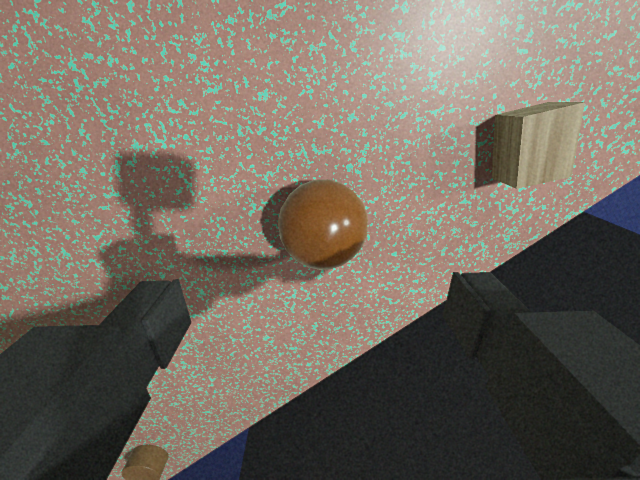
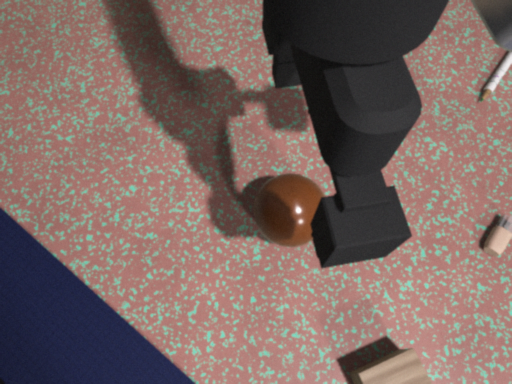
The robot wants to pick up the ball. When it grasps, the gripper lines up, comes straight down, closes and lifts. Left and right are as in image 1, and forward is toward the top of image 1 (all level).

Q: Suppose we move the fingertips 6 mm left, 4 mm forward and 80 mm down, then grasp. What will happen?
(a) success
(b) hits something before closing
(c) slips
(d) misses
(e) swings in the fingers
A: a
